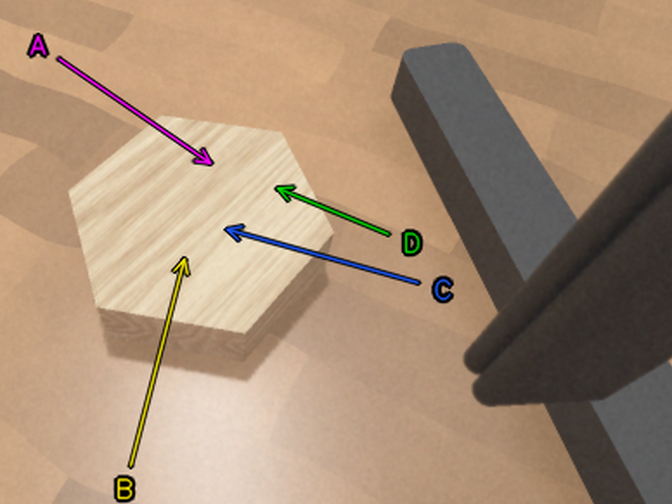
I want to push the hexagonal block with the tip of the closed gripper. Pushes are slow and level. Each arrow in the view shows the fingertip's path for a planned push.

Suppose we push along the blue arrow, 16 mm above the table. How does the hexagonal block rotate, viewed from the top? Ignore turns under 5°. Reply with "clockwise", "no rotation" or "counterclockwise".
no rotation
